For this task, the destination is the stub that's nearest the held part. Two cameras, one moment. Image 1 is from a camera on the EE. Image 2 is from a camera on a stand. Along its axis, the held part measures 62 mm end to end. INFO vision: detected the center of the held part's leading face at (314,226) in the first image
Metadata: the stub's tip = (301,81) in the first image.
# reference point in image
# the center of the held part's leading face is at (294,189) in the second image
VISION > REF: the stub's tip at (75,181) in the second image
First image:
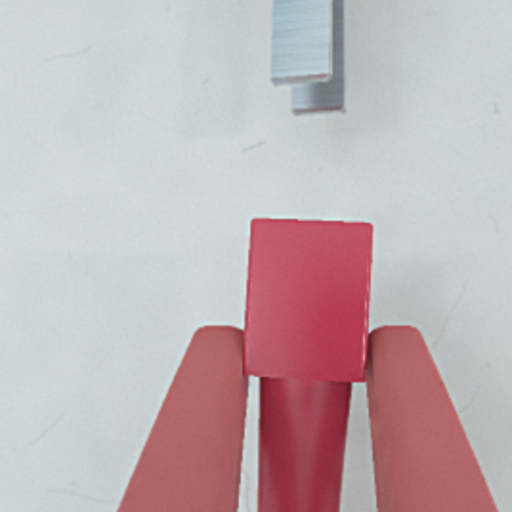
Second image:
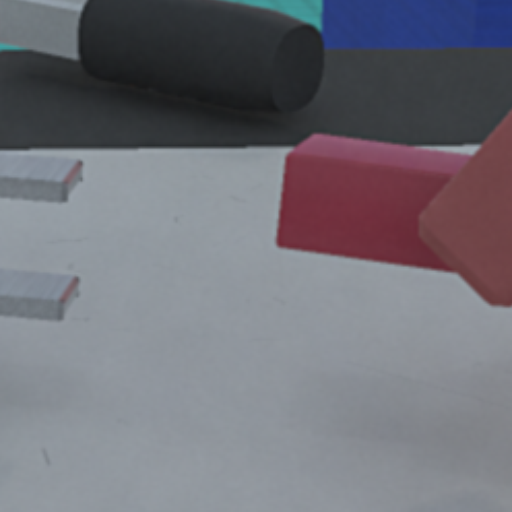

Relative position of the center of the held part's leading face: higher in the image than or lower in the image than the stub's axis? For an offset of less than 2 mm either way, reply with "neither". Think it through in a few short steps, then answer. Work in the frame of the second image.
Leading end at (294,189), stub at (75,181)
Gap along the axis ≈ 20.3 mm
Pushed straight on, it lands at (79,171)
Its miss has a component of 10.5 px up in the image
Scale that way ≈ 10.62 px/mm
Offset = 10.5 / 10.62 = 1.0 mm
So: neither

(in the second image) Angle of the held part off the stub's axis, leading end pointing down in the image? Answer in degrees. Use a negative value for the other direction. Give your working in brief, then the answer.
Leading end at (294,189)
10 mm back along its center line: (400,204)
If it were straight, that would be at (401,198)
The difference has a component of 5.9 px down in the image
At about 10.83 px/mm, that's 5.9 / 10.83 = 0.5 mm
Its rear end leans asin(0.5 / 10) = 3° that way, so its leading end points up in the image
So: -3

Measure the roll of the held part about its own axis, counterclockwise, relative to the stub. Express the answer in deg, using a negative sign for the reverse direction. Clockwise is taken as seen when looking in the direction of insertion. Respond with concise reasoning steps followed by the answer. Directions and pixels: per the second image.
Across its leading end, its midline runs from (288,236) to (299,141)
Matched to the stub, that would run from (289,235) to (298,143)
So it's rolled about 7° clockwise
So: -7

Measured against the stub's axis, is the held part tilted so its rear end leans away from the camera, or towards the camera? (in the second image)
towards

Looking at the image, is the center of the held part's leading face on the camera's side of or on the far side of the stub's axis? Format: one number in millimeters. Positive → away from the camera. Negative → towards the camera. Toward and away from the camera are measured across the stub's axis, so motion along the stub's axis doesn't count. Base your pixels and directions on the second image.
1.9

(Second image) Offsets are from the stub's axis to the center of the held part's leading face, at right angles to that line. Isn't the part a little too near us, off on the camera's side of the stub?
No

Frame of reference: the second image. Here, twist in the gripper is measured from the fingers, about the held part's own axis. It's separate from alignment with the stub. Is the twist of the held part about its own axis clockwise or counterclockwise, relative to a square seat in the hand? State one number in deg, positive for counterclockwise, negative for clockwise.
5

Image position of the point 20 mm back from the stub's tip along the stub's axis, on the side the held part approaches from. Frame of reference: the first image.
(298,224)

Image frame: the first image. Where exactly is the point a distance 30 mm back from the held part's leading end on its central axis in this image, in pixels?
(300,463)

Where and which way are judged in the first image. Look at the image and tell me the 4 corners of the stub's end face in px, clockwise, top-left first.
(270,81), (328,76), (331,82), (274,87)

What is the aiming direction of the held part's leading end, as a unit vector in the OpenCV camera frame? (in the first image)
[0.06, -1.00, 0.00]

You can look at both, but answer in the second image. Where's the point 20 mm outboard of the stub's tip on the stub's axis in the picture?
(287,199)

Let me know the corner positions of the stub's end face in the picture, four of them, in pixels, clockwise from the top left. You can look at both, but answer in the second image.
(83,160), (83,180), (66,202), (67,182)

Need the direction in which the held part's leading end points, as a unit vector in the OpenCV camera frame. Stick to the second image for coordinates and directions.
[-0.96, -0.14, 0.26]

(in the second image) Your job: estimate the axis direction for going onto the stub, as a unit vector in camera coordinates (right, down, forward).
[-0.97, -0.08, 0.22]

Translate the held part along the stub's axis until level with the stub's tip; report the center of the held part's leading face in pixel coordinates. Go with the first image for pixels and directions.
(316,79)
